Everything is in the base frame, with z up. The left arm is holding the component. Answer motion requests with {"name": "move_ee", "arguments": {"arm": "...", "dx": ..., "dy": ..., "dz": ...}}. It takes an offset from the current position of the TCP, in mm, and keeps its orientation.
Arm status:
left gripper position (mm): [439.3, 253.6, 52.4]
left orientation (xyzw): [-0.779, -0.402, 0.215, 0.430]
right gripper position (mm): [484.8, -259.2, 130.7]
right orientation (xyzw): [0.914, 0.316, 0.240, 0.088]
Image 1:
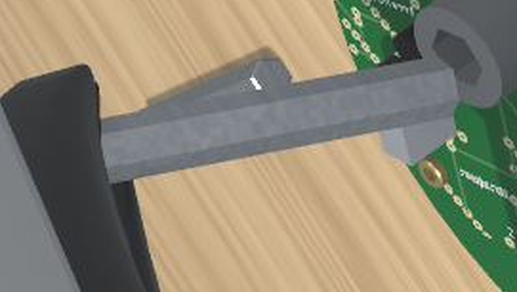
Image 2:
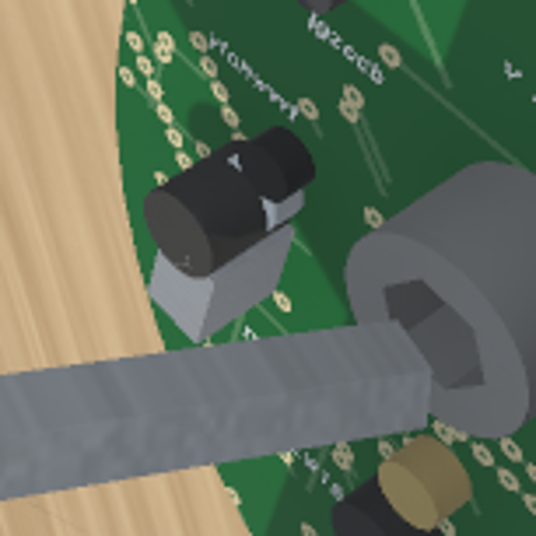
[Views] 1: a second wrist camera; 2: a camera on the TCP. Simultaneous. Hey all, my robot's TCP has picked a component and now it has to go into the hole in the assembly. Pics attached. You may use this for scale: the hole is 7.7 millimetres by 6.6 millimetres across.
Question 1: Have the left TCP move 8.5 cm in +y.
{"name": "move_ee", "arguments": {"arm": "left", "dx": 0.0, "dy": 85.0, "dz": 0.0}}
